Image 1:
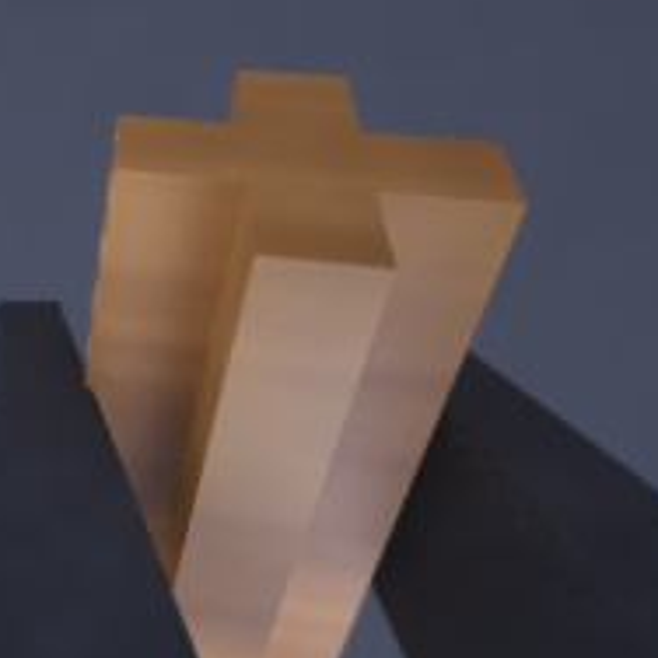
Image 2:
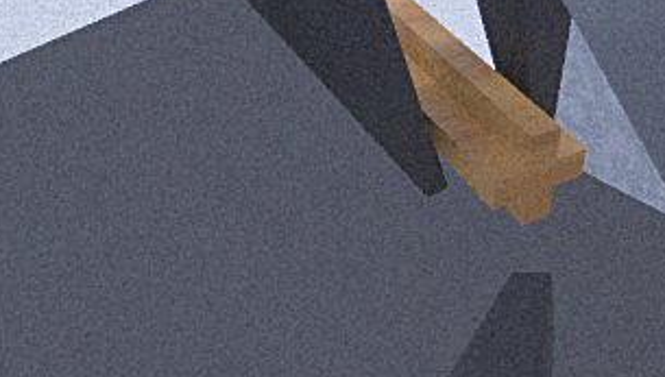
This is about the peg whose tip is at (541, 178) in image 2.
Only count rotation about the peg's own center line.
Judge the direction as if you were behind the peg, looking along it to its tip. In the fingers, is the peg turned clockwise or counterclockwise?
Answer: counterclockwise
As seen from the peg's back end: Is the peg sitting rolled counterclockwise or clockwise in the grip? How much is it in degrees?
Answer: counterclockwise, 16 deg
